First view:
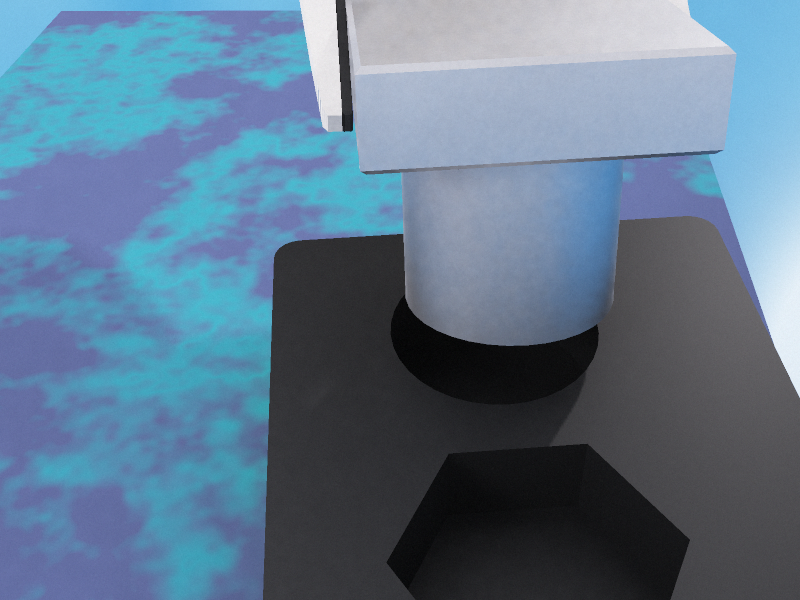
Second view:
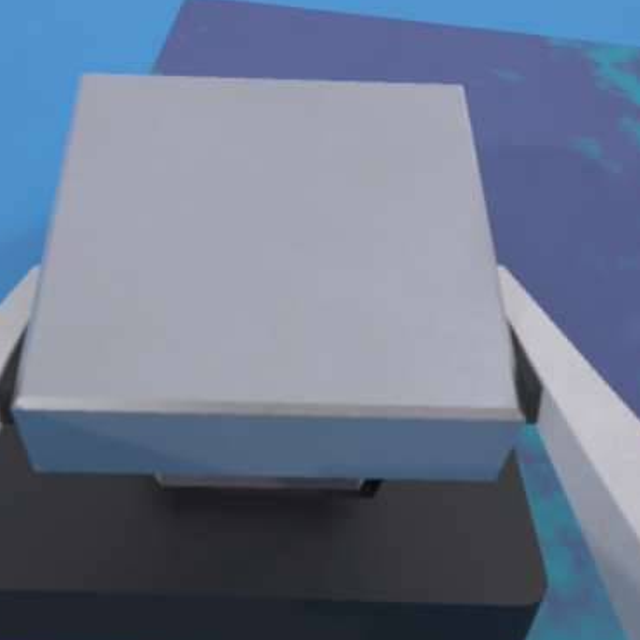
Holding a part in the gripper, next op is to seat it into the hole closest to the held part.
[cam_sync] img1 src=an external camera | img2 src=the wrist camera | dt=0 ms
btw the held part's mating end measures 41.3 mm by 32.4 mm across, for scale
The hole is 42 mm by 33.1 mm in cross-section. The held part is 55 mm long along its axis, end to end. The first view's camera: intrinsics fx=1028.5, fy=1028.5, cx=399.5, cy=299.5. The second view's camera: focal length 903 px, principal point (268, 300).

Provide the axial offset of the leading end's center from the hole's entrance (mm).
7.2
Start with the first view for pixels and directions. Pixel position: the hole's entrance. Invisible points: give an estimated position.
(493, 327)
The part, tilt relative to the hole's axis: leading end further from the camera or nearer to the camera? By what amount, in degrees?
13° nearer
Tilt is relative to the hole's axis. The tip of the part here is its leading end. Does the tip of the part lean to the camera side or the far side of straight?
It leans to the camera side, by 13°.
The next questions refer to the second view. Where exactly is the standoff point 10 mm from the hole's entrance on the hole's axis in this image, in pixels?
(278, 406)
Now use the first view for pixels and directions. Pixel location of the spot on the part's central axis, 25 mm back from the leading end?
(510, 175)
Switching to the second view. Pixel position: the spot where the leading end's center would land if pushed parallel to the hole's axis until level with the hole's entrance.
(259, 453)
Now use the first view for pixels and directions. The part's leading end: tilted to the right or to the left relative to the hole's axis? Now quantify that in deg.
2° right
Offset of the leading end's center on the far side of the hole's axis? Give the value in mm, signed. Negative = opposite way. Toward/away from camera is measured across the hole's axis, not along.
+3.1
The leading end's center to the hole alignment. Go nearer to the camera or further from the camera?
nearer
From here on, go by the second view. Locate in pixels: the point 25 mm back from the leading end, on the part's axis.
(264, 348)
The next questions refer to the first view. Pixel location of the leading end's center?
(508, 291)
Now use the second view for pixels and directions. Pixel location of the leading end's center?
(260, 427)
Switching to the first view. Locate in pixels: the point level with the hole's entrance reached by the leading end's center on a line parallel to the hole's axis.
(506, 317)
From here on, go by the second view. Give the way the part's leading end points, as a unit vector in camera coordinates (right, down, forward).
[-0.03, 0.60, 0.80]
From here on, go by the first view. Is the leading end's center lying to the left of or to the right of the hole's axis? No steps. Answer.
right
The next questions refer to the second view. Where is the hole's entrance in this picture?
(275, 443)
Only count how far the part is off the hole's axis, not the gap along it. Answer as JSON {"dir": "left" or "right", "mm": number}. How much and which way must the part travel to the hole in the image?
{"dir": "right", "mm": 2.9}
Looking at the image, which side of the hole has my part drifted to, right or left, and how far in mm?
Left, 2.9 mm
